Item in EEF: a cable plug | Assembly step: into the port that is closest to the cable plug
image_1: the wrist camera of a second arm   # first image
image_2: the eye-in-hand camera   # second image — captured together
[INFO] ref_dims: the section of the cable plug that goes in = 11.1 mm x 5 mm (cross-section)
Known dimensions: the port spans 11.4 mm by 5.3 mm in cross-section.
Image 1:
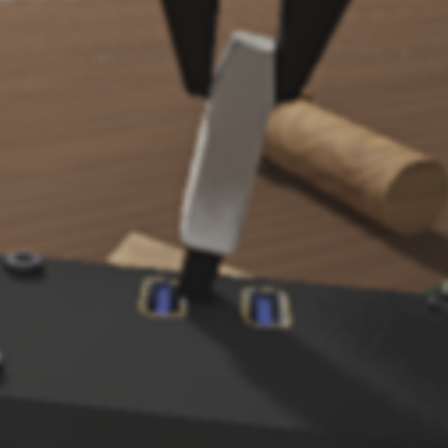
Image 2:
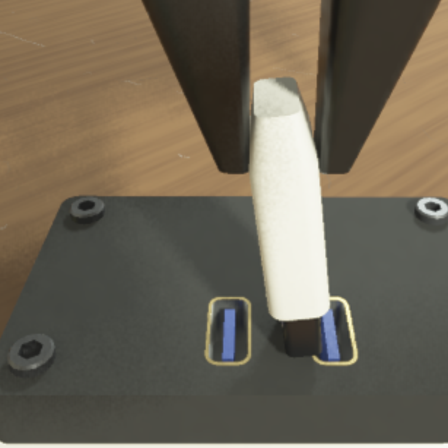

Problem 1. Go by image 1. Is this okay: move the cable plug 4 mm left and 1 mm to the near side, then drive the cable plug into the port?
No. Tilt the cable plug's rear end 7 degrees left, pivoting on its bottom. Then make that move, and push it straight in.
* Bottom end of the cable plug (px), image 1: x=195, y=287
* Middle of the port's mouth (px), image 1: x=163, y=297
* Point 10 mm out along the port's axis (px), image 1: x=169, y=231
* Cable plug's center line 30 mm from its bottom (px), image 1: x=244, y=81
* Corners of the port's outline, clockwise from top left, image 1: x=147, y=279, x=183, y=283, x=181, y=316, x=142, y=312
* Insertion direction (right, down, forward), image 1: [-0.05, 0.94, 0.35]
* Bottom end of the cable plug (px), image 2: x=301, y=325
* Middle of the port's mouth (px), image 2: x=330, y=329
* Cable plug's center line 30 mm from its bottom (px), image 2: x=280, y=138
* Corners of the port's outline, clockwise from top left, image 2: x=308, y=299, x=344, y=299, x=355, y=362, x=315, y=362
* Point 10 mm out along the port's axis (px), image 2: x=335, y=274
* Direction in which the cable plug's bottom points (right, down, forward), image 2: [0.11, 0.88, 0.45]
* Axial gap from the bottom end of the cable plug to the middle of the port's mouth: 2 mm
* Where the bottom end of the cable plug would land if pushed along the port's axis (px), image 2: x=301, y=333
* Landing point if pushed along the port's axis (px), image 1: x=193, y=297
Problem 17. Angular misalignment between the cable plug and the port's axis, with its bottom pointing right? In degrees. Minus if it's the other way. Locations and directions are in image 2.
+7
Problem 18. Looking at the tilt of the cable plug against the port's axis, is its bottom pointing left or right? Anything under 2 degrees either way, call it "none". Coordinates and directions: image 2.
Right
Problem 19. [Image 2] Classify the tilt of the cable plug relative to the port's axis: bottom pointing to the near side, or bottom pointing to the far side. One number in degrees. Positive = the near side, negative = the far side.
-1
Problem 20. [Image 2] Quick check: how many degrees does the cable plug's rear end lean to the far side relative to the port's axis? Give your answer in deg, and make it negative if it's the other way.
-1
